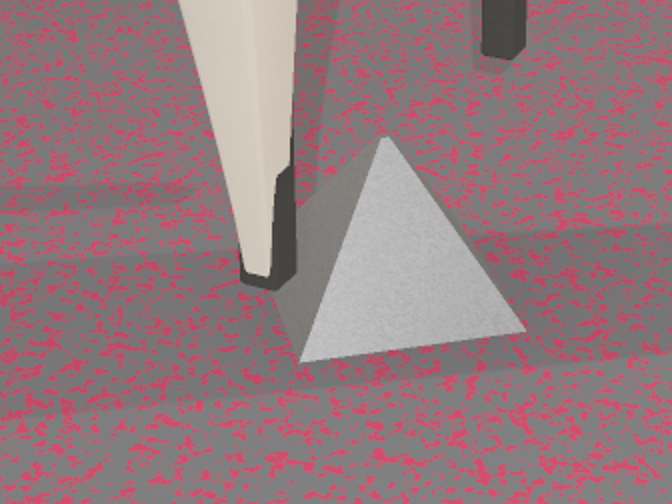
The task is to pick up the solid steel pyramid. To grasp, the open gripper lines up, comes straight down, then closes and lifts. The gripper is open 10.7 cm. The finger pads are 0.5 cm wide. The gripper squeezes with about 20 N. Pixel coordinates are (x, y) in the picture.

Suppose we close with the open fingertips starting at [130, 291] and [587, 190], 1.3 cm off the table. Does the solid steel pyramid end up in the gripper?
No
